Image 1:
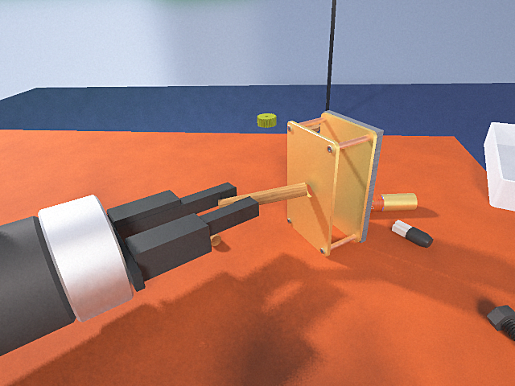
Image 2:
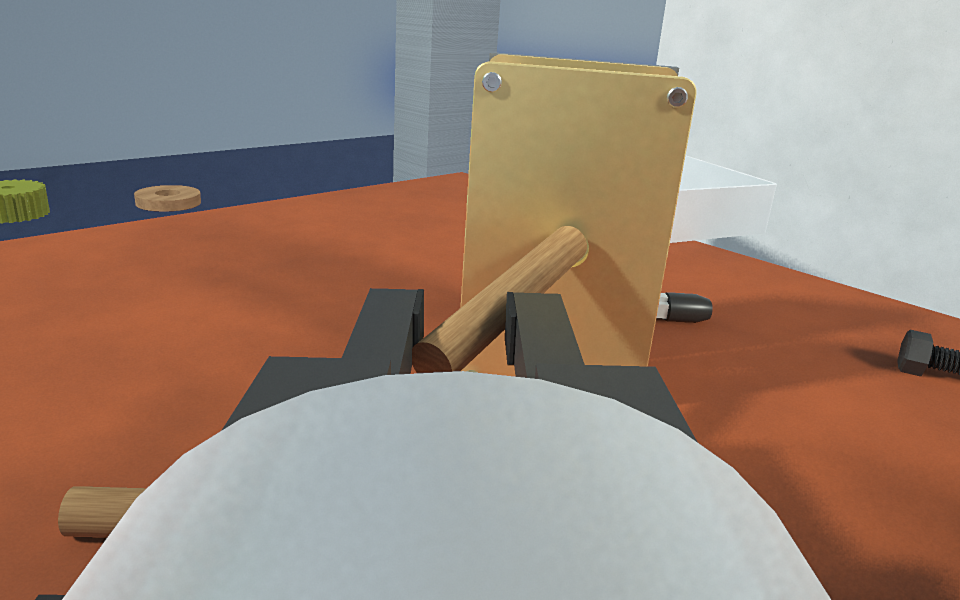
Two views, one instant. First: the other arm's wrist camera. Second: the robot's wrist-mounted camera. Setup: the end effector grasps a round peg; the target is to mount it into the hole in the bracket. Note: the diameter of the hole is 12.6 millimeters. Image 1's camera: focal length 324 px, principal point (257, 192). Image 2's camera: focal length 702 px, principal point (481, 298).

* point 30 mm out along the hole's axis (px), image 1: (279, 200)
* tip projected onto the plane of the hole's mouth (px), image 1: (308, 187)
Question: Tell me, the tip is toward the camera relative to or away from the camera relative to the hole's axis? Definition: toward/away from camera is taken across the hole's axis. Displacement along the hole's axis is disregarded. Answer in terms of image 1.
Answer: toward
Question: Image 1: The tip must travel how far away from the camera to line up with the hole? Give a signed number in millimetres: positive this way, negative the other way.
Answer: 1.5
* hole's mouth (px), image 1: (308, 190)
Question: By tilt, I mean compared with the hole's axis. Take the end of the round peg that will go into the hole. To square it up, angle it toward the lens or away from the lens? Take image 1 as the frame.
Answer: Away from the lens
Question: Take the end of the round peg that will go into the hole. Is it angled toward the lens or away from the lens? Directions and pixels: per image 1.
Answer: Toward the lens
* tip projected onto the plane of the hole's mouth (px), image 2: (569, 240)
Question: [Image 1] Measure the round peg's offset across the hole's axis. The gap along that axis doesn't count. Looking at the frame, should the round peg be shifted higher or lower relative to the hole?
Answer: Lower
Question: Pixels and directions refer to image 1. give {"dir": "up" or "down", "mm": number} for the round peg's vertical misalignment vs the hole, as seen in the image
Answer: {"dir": "up", "mm": 2.2}
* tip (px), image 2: (569, 243)
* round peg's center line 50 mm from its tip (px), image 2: (489, 313)
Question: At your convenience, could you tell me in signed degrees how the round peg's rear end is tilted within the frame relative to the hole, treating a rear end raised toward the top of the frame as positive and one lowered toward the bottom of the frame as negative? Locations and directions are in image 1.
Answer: +8°
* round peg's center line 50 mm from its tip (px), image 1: (249, 200)
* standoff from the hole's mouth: 2.7 mm
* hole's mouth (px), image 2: (569, 248)
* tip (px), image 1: (305, 188)
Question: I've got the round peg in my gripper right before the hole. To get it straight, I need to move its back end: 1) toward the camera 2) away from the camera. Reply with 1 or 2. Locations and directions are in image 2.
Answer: 1
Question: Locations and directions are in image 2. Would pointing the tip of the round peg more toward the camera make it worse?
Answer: Yes
